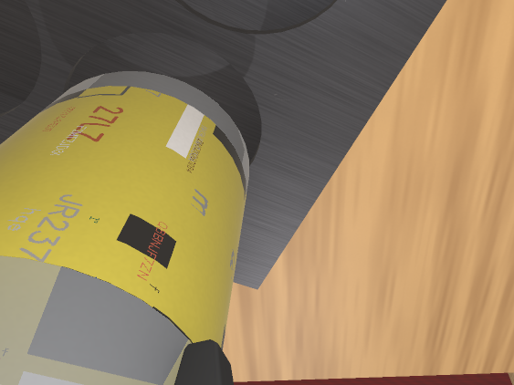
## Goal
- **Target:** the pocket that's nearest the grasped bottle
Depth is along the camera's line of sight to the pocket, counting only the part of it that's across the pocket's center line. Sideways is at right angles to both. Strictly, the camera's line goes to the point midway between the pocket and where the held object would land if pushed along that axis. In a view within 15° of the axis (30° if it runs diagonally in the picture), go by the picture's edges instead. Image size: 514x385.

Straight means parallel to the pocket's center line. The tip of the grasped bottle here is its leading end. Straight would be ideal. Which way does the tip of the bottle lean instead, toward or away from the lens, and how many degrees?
Away from the lens, 5°

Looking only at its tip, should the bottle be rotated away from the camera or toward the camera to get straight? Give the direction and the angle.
Toward the camera, 5°

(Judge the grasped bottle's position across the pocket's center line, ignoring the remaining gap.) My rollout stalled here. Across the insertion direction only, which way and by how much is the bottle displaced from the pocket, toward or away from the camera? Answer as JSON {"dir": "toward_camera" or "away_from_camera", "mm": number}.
{"dir": "away_from_camera", "mm": 1}

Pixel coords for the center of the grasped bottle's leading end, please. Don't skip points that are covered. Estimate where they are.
(148, 162)

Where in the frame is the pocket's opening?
(164, 124)

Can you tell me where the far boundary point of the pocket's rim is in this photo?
(128, 190)

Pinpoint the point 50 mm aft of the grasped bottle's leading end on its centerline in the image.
(57, 327)

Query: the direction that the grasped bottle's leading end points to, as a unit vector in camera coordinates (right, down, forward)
[-0.10, -0.41, 0.91]

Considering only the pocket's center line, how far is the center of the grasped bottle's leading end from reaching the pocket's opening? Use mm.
18 mm

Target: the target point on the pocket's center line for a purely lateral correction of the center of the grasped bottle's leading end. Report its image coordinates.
(145, 159)

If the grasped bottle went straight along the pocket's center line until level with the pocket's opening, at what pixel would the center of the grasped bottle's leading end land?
(167, 128)
